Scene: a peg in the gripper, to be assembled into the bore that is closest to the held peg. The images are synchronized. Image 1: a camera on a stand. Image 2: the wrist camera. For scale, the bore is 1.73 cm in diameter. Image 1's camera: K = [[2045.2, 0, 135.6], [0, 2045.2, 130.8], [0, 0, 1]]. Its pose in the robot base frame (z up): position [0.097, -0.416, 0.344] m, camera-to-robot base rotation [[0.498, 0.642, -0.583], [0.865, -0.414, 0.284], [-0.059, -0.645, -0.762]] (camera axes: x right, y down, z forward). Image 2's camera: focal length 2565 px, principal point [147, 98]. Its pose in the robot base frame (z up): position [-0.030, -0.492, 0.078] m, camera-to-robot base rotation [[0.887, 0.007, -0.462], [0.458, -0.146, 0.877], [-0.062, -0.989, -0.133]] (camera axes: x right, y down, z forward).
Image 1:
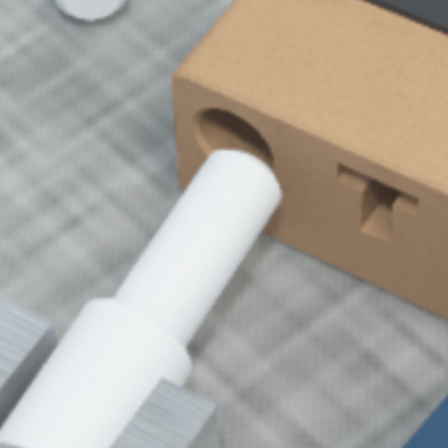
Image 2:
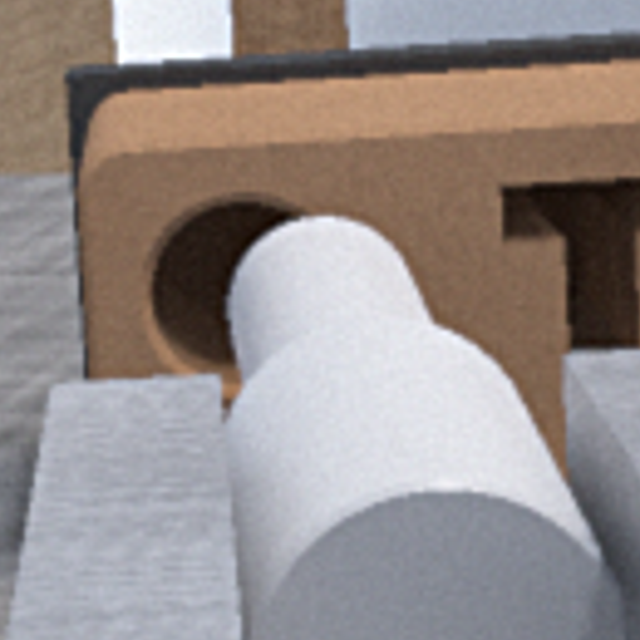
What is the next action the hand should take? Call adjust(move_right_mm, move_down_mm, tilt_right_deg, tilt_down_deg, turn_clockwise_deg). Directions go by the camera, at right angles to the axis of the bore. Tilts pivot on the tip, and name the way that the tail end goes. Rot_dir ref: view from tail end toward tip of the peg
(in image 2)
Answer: adjust(-6.6, 0.6, -2, -5, 0)

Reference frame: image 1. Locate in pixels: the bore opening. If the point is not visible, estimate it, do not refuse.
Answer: [232, 143]

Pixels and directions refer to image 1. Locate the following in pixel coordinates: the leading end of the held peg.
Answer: [249, 171]

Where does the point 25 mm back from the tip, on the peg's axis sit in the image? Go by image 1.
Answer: [186, 266]

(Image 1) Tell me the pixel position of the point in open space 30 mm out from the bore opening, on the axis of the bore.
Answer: [151, 246]

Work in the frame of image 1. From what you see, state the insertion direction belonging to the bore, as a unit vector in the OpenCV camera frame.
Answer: [0.55, -0.66, 0.52]

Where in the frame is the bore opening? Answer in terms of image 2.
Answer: [244, 296]

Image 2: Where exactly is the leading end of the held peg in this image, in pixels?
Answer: [319, 300]

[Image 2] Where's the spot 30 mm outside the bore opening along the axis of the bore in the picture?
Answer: [255, 374]

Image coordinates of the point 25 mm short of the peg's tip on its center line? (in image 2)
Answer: [349, 390]

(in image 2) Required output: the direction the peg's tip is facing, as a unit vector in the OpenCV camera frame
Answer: [-0.03, -0.21, 0.98]

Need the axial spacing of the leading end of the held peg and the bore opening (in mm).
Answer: 4.6

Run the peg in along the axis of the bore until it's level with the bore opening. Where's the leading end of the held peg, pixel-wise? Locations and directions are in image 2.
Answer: [316, 290]

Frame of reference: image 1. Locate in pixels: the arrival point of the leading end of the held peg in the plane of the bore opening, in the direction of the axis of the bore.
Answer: [261, 156]
